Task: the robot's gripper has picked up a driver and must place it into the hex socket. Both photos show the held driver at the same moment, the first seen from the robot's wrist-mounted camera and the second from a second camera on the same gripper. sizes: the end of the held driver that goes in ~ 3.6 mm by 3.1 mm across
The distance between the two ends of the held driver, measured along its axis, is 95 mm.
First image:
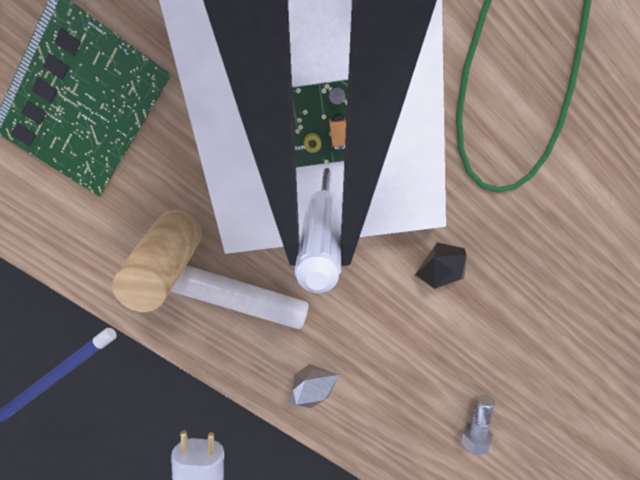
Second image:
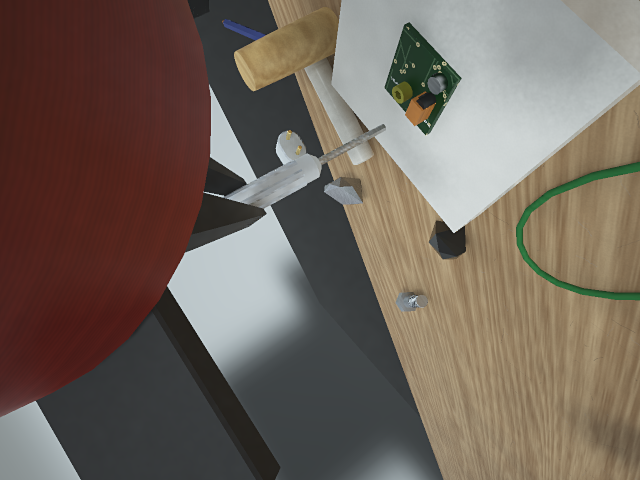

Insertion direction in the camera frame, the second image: [0.82, -0.53, 0.24]
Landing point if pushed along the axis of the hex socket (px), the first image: (326, 165)

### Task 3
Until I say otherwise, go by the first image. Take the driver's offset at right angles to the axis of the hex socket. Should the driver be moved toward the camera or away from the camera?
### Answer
toward the camera

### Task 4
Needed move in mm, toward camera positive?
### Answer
10 mm
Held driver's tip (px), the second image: (384, 126)
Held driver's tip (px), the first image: (327, 170)
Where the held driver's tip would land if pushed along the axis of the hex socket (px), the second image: (398, 118)
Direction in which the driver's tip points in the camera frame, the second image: [0.84, -0.50, 0.21]
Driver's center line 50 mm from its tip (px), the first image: (323, 215)

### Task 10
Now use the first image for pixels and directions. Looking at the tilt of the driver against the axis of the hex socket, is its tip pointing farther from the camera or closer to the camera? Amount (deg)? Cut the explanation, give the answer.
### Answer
Closer, 1 degree

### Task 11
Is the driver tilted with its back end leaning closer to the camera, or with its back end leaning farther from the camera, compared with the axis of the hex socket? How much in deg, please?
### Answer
Farther, 1 degree
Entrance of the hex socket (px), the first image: (312, 144)
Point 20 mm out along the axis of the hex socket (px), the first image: (311, 155)

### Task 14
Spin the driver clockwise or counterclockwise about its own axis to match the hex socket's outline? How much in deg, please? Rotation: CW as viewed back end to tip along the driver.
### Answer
Can't tell exactly from this view: somewhere between 3 degrees counterclockwise and 35 degrees counterclockwise. I'd look again from closer, or from another side.
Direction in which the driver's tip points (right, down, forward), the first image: [0.04, -0.46, 0.89]
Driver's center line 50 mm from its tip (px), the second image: (294, 175)
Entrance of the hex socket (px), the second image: (397, 95)
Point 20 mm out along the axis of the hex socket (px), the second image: (363, 114)
